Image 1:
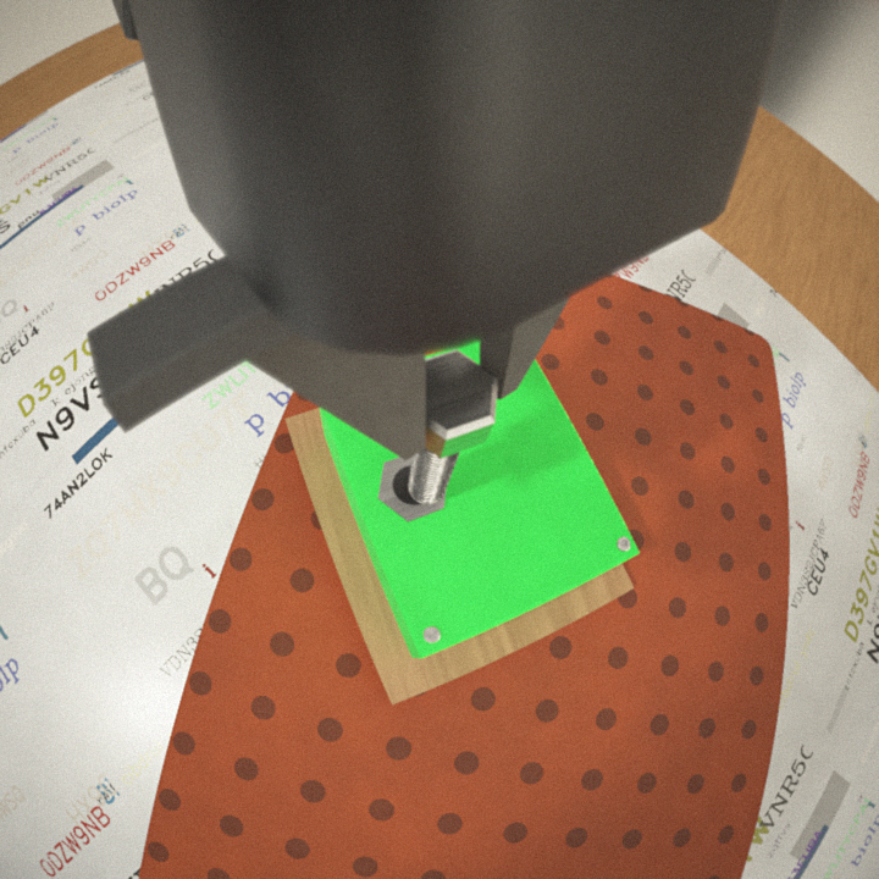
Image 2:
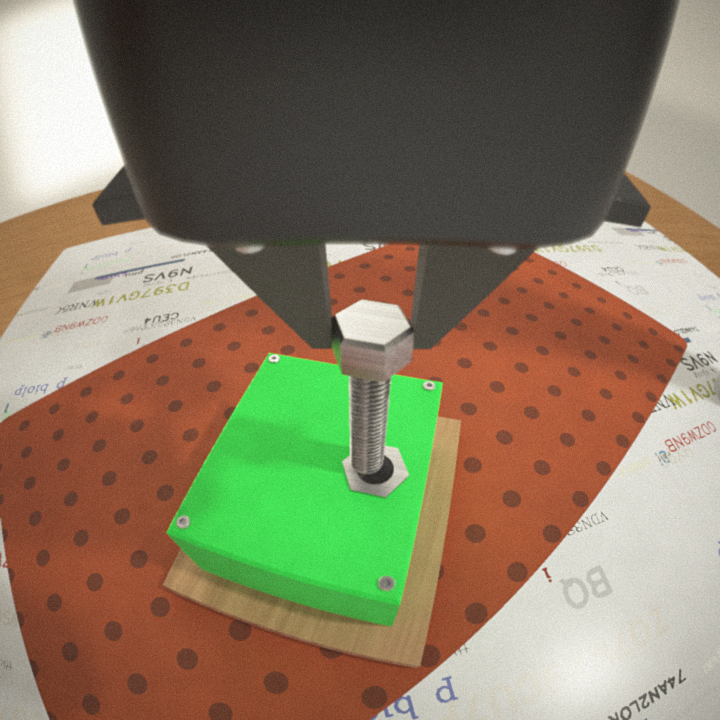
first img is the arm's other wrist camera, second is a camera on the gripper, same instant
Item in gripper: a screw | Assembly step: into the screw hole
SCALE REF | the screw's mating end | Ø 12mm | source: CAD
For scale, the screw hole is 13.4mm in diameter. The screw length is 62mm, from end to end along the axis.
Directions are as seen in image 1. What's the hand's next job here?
Move the screw 4.2 mm to the left. Then guide it straight in.
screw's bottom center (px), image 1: (426, 487)
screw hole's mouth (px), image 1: (413, 484)
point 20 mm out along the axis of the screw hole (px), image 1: (418, 461)
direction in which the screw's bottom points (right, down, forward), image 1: [-0.11, 0.41, 0.91]
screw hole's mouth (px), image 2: (375, 468)
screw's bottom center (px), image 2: (366, 461)
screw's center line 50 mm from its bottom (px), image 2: (370, 356)
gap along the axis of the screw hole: 0.3 mm
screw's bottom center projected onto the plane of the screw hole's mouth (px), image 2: (366, 461)
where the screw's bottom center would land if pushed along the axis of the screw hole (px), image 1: (426, 487)

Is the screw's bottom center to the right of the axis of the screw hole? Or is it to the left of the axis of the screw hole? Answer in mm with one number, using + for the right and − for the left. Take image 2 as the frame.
-3.1

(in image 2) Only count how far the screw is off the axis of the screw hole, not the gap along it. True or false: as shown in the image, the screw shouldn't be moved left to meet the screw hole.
True
